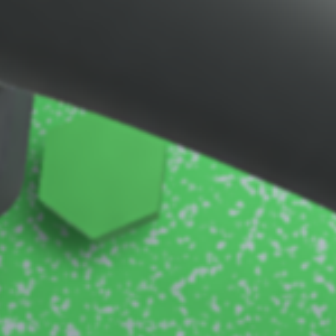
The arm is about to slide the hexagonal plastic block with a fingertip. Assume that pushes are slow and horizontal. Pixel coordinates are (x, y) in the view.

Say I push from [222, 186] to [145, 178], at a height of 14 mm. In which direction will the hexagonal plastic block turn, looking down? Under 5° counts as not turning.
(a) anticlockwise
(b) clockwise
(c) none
c
